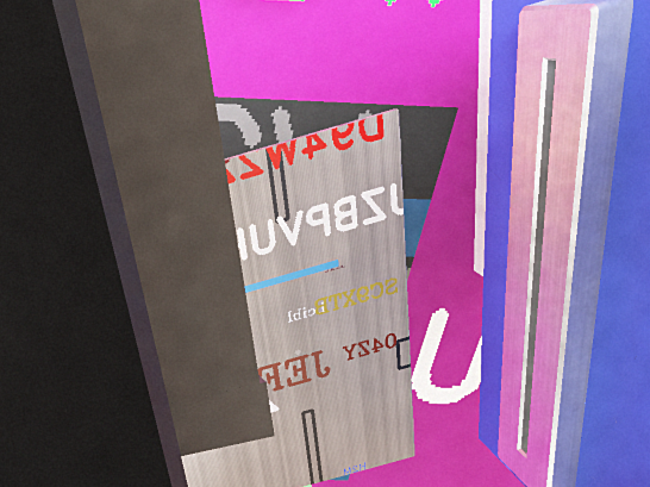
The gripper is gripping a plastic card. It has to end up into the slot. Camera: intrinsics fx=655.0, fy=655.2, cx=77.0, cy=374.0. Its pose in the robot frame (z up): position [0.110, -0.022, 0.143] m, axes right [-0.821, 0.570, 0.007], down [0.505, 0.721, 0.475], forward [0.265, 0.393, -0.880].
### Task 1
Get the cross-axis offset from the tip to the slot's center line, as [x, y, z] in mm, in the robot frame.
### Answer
[-0.7, -2.0, 7.3]

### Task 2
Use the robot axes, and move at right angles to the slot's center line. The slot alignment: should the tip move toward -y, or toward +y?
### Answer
-y

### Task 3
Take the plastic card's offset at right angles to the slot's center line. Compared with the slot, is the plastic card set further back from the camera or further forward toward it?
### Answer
Further back

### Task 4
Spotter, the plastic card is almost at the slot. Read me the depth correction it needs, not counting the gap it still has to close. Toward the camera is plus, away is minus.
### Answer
+7.5 mm

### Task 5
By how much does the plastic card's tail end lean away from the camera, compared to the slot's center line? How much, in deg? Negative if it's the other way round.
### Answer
-5

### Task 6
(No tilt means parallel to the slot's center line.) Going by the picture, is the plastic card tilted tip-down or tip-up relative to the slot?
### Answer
tip-up

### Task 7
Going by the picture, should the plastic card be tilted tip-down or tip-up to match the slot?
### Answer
tip-down

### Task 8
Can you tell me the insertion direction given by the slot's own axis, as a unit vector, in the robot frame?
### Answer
[-0.94, 0.34, 0.00]

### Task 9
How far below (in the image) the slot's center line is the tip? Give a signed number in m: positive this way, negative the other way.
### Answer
-0.0017

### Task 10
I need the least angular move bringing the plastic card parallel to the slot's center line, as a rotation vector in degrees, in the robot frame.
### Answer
[2, 5, 0]

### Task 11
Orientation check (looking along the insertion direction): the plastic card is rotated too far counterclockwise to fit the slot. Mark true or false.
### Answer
True
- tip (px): [407, 302]
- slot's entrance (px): [533, 285]
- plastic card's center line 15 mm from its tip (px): [305, 331]
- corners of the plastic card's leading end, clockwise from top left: [396, 119], [400, 120], [415, 448], [412, 445]
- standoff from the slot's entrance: 0.0130 m
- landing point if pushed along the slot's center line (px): [500, 280]
